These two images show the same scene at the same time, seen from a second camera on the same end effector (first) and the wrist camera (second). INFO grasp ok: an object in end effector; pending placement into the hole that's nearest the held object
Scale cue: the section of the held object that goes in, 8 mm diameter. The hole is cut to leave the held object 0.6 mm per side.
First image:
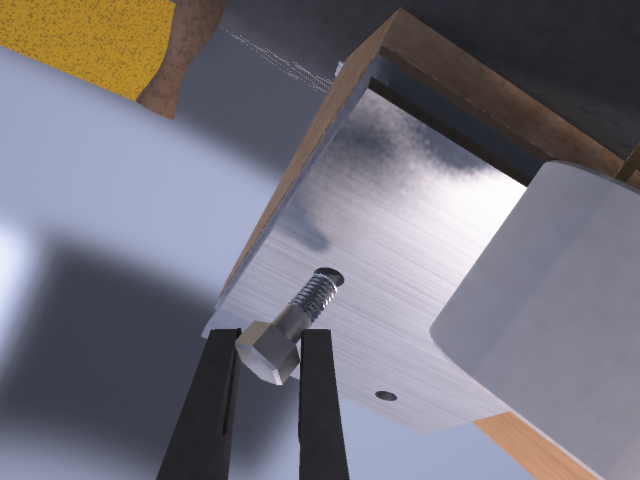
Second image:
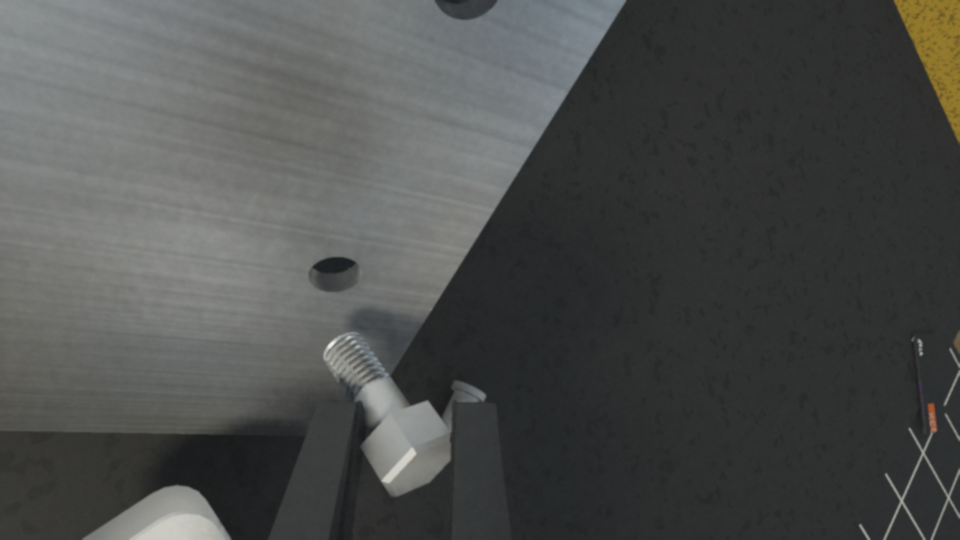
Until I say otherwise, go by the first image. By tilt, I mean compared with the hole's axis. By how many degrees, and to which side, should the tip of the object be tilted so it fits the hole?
21° to the left
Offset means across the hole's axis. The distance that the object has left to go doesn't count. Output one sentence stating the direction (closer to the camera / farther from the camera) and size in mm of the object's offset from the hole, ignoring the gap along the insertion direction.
The object is 9.5 mm closer to the camera.
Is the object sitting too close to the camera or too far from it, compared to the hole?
Too close
